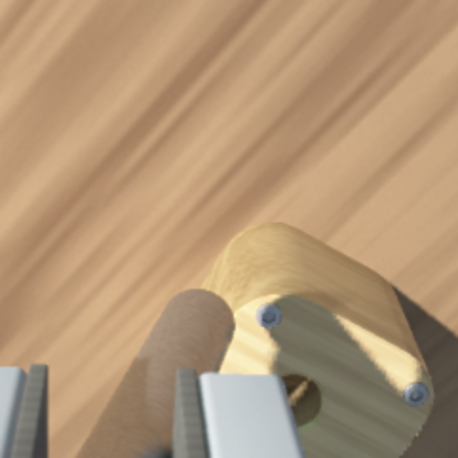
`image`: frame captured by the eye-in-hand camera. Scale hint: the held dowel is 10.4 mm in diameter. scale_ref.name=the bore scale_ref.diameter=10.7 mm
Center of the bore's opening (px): [292, 403]
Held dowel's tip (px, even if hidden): [199, 322]
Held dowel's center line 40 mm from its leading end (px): [134, 451]
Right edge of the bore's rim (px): [322, 401]
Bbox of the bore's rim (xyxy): [262, 376, 322, 429]
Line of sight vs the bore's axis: 26°
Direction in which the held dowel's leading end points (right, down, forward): [0.25, -0.46, 0.85]
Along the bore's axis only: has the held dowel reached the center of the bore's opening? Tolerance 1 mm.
No
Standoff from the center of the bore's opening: 35 mm
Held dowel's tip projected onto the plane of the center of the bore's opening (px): [202, 246]
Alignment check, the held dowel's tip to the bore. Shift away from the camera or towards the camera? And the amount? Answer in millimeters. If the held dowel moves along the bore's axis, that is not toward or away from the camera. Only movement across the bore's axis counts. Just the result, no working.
Away, 30 mm
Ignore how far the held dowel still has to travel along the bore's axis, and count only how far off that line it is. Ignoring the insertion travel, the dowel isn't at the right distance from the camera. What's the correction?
Move it farther from the camera.
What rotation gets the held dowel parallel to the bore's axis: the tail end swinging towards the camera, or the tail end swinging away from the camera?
Away
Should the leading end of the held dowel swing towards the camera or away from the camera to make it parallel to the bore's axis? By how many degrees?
Towards, 2°
